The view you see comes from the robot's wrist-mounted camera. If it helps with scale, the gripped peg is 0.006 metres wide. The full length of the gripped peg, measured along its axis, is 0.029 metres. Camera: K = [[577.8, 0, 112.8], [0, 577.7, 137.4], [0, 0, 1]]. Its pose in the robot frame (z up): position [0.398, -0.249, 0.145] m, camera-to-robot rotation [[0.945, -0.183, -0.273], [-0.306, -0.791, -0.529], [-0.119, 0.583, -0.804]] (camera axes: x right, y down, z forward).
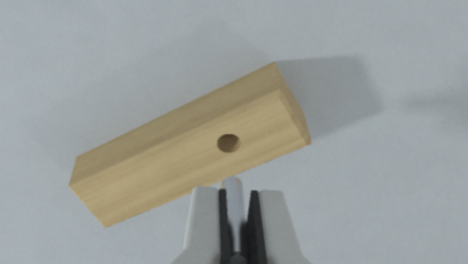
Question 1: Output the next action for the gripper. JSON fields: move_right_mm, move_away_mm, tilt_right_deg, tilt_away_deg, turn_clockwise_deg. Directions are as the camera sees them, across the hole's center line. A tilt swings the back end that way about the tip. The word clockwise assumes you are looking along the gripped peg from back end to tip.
{"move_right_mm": -0.1, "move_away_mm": 0.2, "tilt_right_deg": 0, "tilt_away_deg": 0, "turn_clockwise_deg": 0}

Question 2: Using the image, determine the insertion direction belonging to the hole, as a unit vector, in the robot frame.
[0.00, 0.00, -1.00]

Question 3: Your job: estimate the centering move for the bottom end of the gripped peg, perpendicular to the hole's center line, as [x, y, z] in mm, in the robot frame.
[-0.1, -0.2, 0.0]
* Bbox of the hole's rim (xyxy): [216, 133, 240, 152]
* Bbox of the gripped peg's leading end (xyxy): [223, 176, 240, 189]
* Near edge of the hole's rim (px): [228, 133]
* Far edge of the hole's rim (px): [229, 152]
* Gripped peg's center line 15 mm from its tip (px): [234, 220]
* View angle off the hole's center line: 36°
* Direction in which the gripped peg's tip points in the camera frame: [0.12, -0.58, 0.80]
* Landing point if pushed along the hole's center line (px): [229, 142]
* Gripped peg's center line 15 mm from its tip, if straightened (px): [234, 220]
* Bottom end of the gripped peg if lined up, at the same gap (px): [231, 183]
